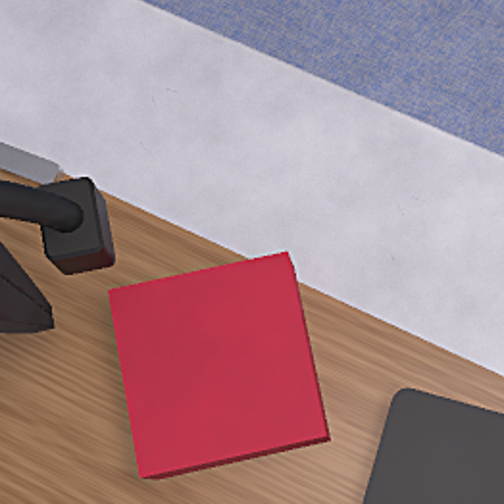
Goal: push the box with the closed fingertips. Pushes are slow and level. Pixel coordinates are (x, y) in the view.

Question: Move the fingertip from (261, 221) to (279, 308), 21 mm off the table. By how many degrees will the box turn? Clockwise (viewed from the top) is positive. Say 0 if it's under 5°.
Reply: 18
